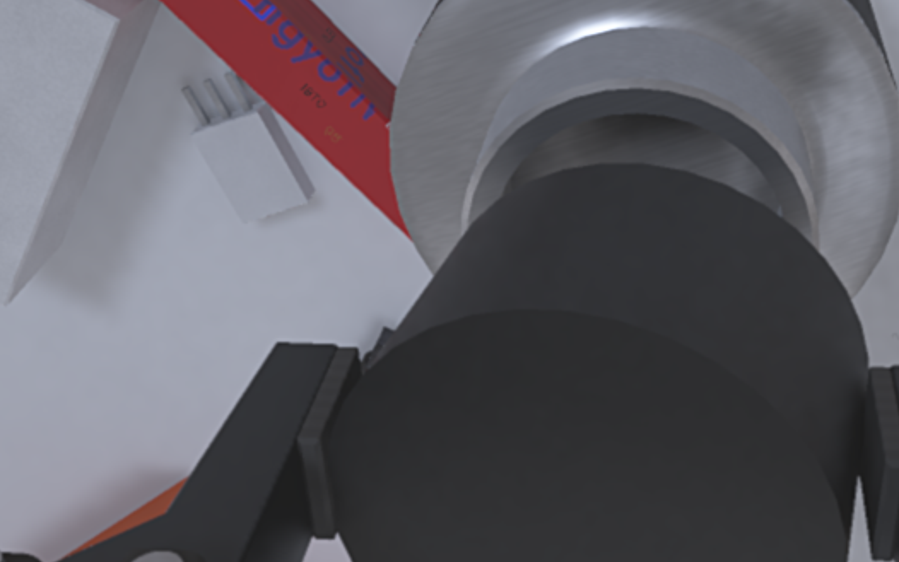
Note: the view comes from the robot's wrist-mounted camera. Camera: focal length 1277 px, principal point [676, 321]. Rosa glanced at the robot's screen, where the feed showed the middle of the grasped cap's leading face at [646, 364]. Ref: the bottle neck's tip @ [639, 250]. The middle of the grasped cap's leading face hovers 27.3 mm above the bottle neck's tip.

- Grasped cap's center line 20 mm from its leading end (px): [605, 467]
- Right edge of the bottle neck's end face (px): [810, 266]
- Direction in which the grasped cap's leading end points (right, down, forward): [0.20, -0.52, 0.83]
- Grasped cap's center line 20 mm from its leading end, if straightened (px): [637, 470]
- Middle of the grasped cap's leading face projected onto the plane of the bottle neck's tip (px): [655, 251]
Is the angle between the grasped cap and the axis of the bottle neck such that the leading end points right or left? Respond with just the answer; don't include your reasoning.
Right
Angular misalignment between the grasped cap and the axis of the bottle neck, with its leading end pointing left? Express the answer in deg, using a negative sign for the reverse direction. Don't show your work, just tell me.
-10
